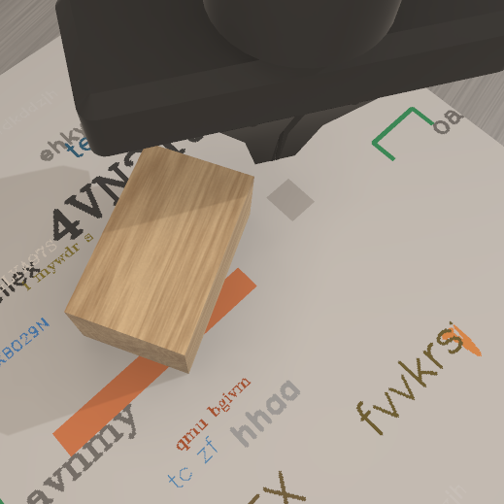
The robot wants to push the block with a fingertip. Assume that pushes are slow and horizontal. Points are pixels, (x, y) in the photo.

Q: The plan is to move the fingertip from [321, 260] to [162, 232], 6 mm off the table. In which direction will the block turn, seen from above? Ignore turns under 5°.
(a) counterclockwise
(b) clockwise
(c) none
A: a
